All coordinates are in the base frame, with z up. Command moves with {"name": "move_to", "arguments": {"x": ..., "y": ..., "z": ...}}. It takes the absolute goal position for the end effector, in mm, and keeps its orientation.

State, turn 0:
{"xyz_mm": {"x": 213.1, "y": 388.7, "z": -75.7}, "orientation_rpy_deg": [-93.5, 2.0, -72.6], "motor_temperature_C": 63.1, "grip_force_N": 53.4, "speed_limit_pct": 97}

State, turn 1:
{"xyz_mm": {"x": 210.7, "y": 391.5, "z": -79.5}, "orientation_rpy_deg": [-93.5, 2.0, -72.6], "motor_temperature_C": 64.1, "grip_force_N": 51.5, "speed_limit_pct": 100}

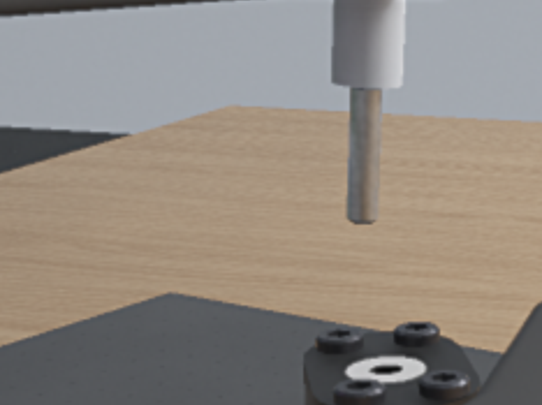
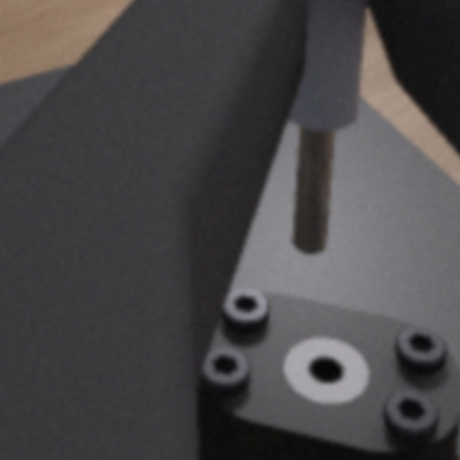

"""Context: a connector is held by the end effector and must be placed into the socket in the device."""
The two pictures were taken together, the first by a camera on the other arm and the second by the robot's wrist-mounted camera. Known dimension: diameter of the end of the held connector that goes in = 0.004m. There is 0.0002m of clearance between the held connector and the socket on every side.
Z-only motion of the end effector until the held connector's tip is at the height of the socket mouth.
{"name": "move_to", "arguments": {"x": 210.7, "y": 391.5, "z": -98.9}}
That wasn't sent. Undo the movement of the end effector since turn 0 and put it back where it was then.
{"name": "move_to", "arguments": {"x": 213.1, "y": 388.7, "z": -75.7}}
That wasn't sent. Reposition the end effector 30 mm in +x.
{"name": "move_to", "arguments": {"x": 240.7, "y": 391.5, "z": -79.5}}
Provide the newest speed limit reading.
100%
